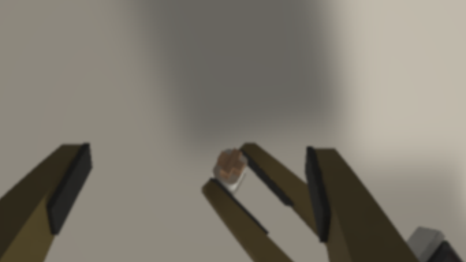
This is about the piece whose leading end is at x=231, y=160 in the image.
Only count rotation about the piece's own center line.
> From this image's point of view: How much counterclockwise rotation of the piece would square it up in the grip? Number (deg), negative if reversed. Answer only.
-14
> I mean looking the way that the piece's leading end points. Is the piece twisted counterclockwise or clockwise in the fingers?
Clockwise
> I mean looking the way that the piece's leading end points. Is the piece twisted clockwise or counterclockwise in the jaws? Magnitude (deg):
14° clockwise
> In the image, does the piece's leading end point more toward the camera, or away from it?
Toward
